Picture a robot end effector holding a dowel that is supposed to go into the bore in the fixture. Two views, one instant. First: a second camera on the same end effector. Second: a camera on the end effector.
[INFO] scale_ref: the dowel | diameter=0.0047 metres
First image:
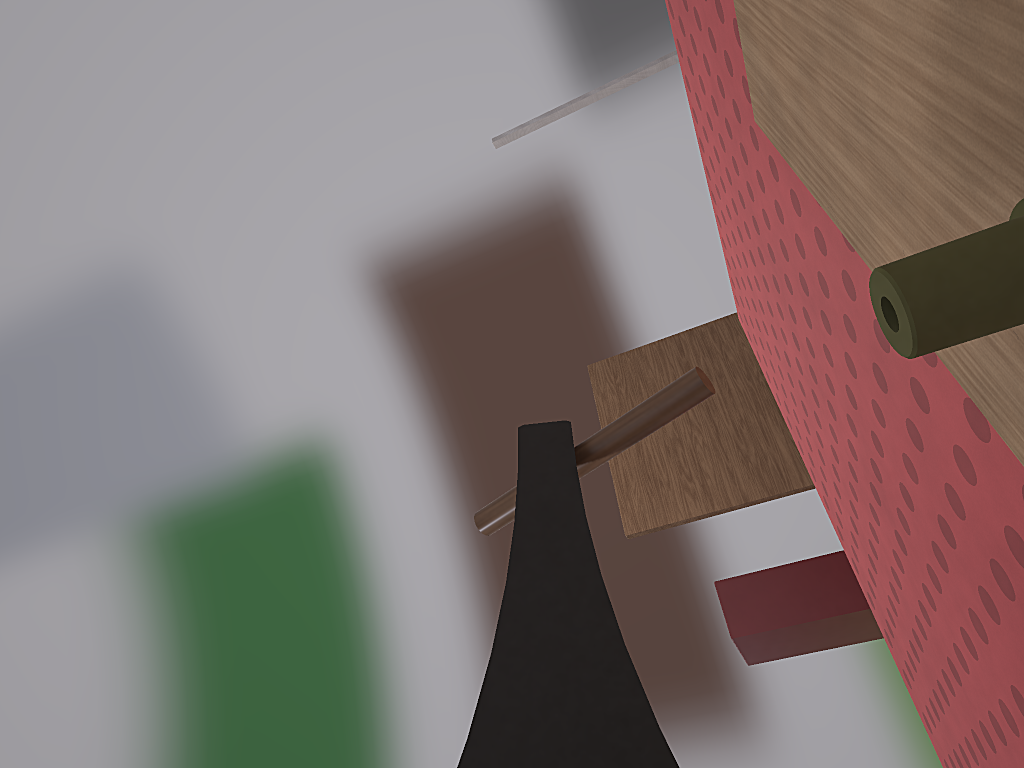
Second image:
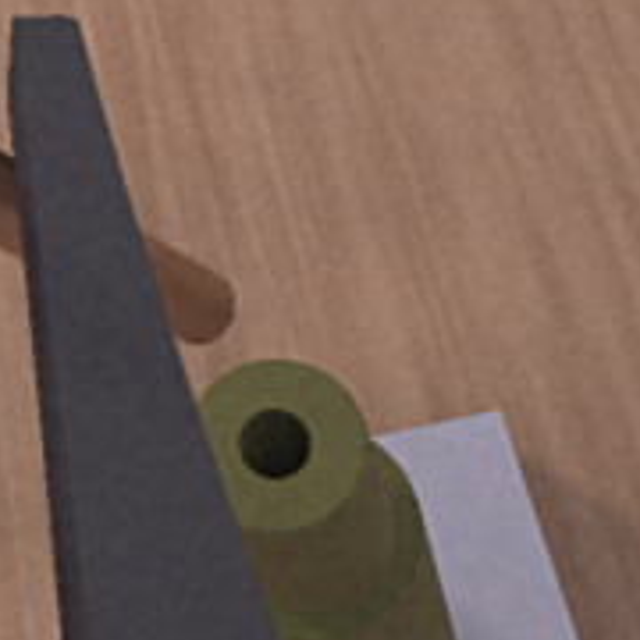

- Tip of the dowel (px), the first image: [705, 380]
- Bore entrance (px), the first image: [889, 314]
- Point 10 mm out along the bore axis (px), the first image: [810, 340]
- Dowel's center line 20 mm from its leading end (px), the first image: [596, 450]
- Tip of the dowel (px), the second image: [200, 307]
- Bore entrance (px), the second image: [274, 443]
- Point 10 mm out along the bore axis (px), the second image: [253, 391]
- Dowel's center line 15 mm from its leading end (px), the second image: [70, 237]
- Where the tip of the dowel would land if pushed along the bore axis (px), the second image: [260, 445]
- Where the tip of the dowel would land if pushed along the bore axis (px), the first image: [889, 319]
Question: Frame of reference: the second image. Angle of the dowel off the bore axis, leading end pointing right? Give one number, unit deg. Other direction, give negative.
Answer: 20
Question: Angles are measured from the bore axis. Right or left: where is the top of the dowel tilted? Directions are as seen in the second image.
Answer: left
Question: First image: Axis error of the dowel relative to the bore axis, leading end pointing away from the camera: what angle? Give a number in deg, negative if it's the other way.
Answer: -13
